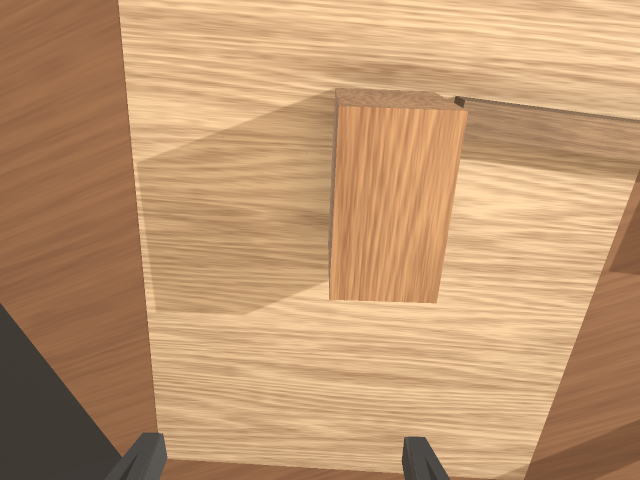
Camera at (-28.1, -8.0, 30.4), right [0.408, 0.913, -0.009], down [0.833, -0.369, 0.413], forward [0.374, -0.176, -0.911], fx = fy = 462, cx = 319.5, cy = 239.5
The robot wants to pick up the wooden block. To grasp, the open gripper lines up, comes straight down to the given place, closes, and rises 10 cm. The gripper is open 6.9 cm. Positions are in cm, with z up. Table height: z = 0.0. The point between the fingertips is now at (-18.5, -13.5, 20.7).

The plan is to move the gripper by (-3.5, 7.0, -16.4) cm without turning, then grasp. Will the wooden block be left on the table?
No.

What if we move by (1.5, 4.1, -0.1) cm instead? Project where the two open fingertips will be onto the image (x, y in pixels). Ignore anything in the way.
(315, 438) and (554, 441)
